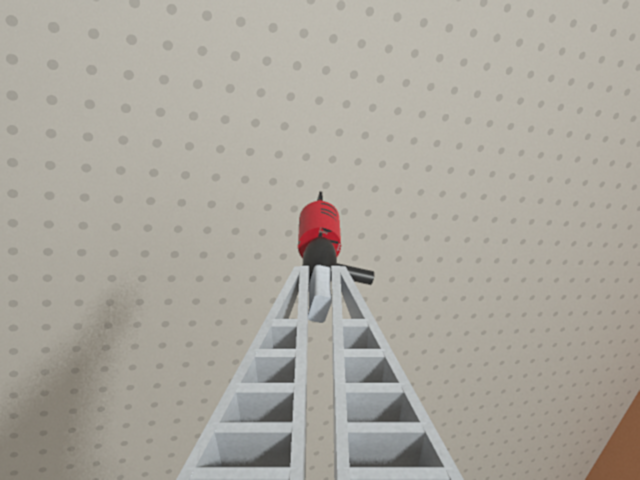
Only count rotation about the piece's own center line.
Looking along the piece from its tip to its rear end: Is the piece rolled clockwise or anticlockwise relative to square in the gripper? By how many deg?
anticlockwise, 15°
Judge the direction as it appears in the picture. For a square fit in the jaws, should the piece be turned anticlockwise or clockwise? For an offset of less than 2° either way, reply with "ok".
anticlockwise
